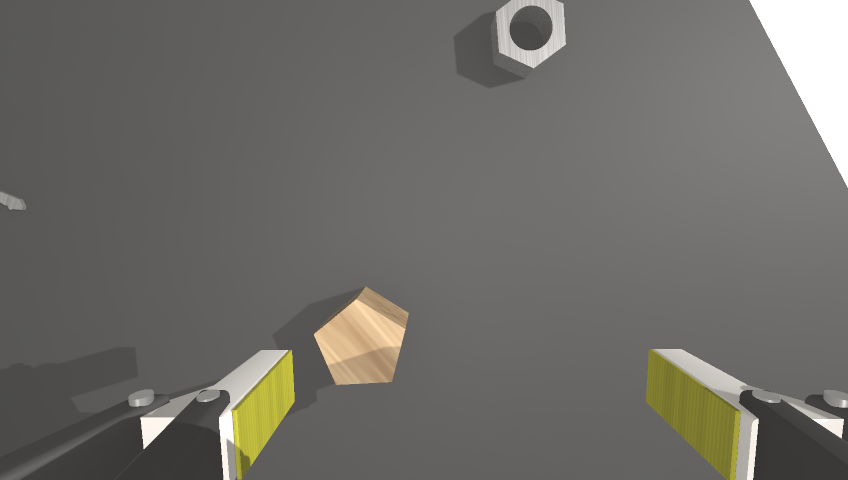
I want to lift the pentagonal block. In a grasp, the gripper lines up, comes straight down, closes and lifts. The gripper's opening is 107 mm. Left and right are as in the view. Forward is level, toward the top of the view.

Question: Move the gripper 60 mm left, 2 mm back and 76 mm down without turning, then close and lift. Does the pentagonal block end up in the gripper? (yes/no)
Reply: no

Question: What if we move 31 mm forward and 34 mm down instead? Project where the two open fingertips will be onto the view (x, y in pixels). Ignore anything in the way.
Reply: (322, 258) and (602, 256)

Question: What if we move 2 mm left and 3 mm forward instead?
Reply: (286, 366) and (640, 365)

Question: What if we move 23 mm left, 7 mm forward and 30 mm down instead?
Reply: (260, 320) and (541, 318)

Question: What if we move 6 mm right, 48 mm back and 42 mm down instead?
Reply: (347, 436) and (598, 437)

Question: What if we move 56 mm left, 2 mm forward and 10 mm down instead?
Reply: (138, 355) and (456, 354)

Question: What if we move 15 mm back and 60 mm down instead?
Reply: (341, 347) and (572, 346)

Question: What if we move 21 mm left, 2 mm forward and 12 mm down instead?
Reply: (244, 354) and (563, 354)

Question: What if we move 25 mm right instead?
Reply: (374, 376) and (731, 376)
